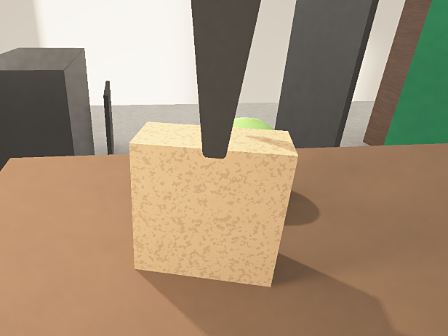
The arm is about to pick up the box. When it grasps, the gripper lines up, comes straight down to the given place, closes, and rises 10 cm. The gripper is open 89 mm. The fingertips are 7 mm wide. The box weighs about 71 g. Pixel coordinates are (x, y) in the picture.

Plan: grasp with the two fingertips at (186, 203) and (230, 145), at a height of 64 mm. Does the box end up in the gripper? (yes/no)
yes
